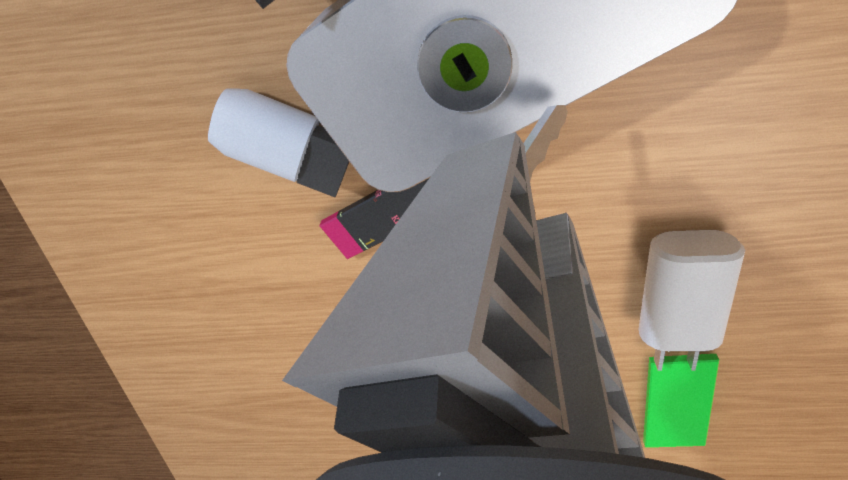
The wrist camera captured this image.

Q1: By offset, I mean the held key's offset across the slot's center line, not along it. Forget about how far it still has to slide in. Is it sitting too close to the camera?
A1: No
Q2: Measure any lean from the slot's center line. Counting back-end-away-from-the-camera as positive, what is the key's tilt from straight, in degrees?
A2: 17 degrees
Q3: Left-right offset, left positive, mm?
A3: -23.1 mm
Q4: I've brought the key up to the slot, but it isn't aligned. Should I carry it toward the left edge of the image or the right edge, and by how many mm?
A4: The left edge, 23.1 mm
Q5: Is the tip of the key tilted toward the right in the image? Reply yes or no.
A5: yes
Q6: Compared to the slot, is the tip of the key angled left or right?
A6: Right.
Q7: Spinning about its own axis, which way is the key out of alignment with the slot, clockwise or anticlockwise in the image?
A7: It's out clockwise.
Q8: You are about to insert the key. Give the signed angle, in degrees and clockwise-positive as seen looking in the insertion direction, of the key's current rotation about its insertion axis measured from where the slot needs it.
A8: +4°
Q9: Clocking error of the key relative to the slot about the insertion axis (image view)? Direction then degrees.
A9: CW 4 deg
